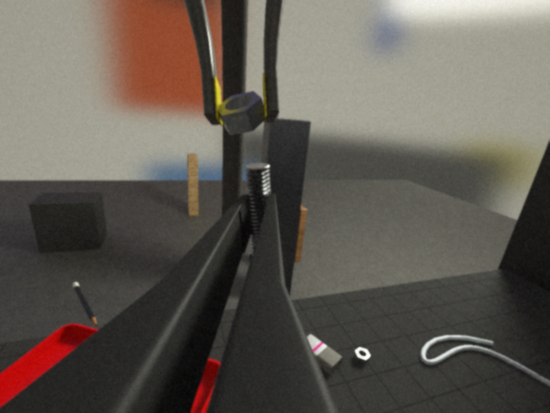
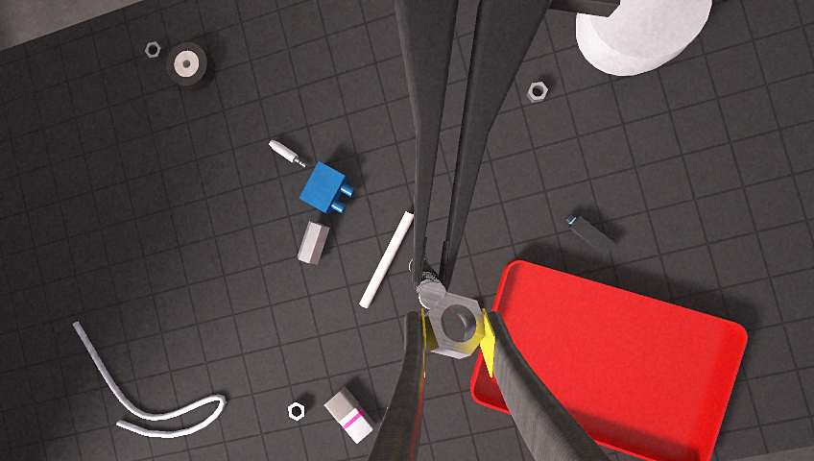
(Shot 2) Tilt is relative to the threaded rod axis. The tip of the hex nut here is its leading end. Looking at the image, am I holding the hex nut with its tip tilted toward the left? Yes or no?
Yes

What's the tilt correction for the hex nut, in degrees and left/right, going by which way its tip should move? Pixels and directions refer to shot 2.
14° right

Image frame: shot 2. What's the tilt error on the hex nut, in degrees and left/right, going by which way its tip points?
14° left

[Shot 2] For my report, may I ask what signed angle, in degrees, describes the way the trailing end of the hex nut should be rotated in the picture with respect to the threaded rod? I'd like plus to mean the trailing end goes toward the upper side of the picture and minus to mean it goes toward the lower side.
-22°

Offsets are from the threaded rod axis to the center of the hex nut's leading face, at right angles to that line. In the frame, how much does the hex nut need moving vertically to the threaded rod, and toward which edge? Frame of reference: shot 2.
8 mm, toward the top edge

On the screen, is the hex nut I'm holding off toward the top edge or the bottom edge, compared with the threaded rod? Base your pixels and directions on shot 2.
bottom

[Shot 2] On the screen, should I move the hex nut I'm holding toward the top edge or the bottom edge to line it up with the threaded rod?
top

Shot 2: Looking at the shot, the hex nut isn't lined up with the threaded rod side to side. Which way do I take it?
Left

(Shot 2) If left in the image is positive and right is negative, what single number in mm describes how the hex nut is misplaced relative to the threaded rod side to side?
-4 mm

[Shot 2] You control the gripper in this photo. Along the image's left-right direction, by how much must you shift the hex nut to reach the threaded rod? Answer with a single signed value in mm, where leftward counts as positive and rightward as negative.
+4 mm
